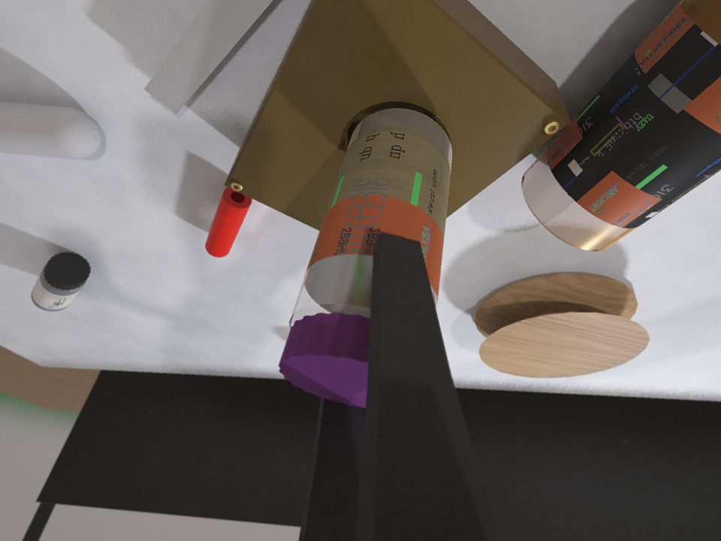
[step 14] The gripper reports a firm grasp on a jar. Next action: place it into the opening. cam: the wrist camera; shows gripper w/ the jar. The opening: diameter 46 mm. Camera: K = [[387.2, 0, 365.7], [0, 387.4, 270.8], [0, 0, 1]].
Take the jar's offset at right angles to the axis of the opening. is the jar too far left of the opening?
no
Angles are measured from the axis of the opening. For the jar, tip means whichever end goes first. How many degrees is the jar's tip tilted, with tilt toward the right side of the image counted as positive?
6°
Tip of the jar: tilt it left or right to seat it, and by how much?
Left by 6°
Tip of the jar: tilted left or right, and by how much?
Right by 6°
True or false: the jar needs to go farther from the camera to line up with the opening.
True
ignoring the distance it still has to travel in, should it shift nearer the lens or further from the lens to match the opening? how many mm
further from the lens, 2.6 mm
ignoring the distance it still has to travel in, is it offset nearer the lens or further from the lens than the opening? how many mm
nearer the lens, 2.6 mm
